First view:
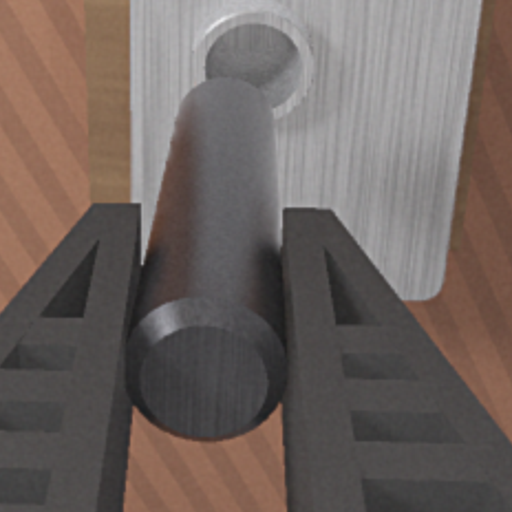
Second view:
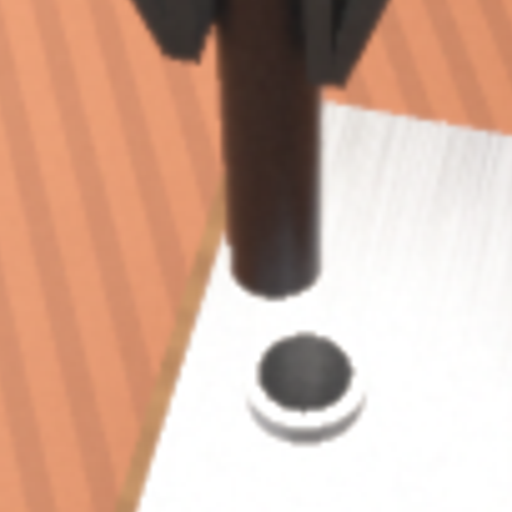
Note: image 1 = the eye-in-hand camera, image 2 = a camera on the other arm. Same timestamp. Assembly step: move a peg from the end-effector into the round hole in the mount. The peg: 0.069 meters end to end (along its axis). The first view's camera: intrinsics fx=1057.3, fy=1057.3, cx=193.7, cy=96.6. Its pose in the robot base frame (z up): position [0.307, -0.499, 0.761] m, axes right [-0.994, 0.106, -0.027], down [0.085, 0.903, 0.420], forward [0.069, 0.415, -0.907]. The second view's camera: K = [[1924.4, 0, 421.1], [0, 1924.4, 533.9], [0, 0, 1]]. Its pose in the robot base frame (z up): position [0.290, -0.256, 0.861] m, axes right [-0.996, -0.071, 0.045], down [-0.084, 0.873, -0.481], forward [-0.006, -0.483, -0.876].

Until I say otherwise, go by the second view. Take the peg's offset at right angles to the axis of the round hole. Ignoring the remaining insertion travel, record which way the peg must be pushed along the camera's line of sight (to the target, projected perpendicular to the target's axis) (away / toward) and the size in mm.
Toward, 3 mm
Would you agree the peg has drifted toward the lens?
No
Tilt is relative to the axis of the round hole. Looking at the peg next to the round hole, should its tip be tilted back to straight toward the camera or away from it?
Its tip should be tilted back away from the camera.
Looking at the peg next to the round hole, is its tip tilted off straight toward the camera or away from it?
Its tip is tilted off toward the camera.
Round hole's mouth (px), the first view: (253, 68)
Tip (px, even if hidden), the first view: (225, 120)
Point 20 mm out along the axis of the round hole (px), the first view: (256, 121)
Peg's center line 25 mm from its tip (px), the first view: (220, 186)
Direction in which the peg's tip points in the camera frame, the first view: [0.06, -0.30, 0.95]
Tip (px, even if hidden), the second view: (276, 273)
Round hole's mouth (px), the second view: (305, 372)
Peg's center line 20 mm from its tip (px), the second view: (273, 177)
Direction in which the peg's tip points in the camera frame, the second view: [-0.04, 0.59, 0.81]
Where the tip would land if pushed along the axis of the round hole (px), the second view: (279, 359)
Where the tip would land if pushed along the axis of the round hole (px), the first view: (225, 59)
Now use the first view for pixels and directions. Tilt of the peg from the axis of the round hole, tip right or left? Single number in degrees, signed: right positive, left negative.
1
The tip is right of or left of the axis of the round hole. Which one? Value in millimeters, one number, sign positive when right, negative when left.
-5
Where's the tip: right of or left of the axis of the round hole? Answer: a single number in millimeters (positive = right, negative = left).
-5
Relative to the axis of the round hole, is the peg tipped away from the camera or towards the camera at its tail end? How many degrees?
7° towards
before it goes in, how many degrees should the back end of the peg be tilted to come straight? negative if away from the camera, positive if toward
-7°
